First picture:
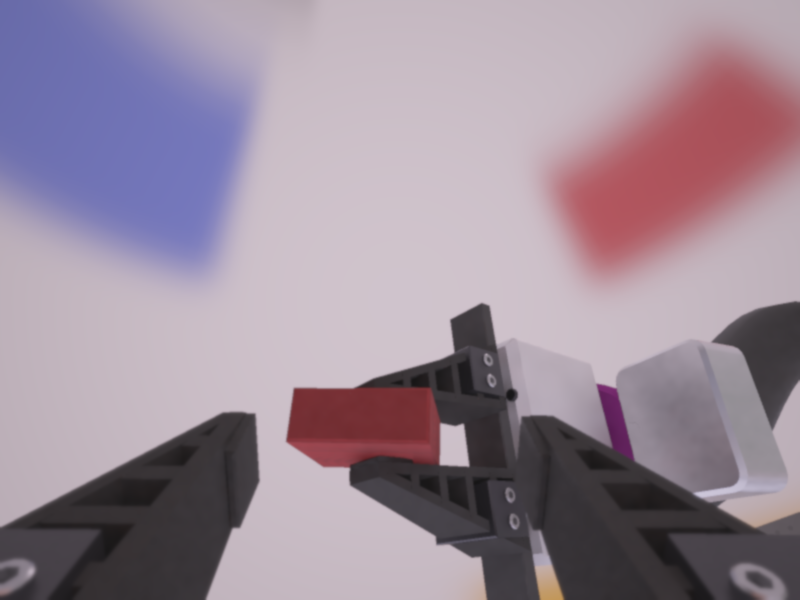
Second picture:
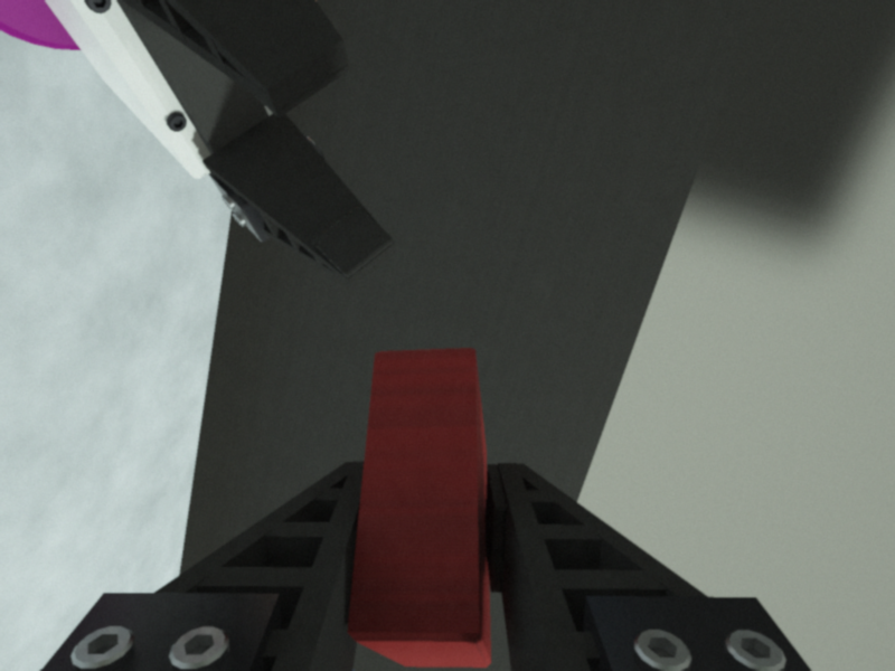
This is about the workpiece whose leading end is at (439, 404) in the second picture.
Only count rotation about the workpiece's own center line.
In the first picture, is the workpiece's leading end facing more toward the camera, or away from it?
toward
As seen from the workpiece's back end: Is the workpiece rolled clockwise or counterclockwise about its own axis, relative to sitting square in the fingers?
counterclockwise
